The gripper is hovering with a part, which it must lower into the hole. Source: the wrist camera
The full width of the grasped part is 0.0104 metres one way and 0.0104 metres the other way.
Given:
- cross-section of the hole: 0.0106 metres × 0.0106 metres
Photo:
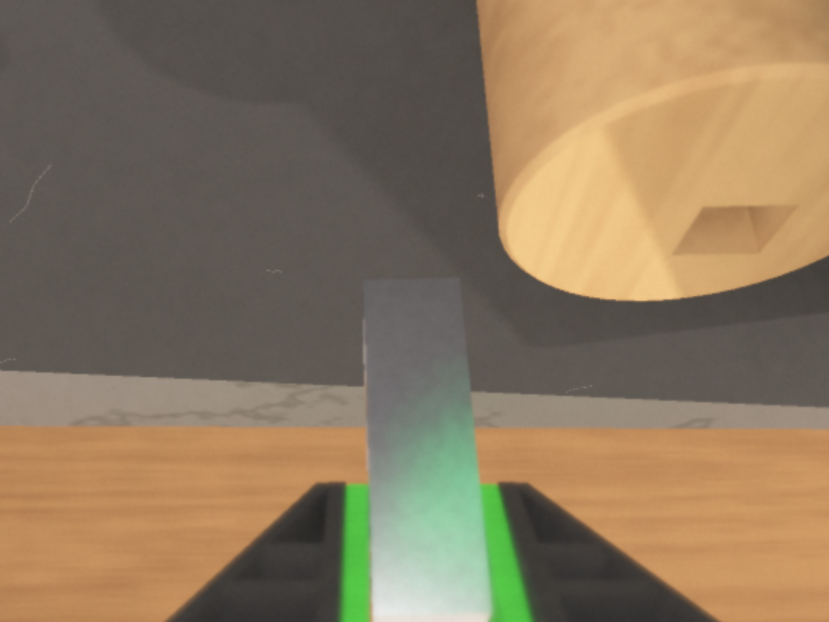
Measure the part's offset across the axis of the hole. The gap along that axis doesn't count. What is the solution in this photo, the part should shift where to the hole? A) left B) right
B
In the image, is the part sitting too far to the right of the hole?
No
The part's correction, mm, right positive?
36.4 mm
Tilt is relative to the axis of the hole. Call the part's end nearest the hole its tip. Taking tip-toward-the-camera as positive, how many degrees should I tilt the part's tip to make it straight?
6 degrees
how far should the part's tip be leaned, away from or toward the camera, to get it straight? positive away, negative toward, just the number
-6°
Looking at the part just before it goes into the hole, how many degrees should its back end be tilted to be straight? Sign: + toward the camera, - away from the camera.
-6°
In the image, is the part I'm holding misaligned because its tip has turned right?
No
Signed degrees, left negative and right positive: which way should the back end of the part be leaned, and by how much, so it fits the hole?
-2°
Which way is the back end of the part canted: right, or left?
It's canted right.
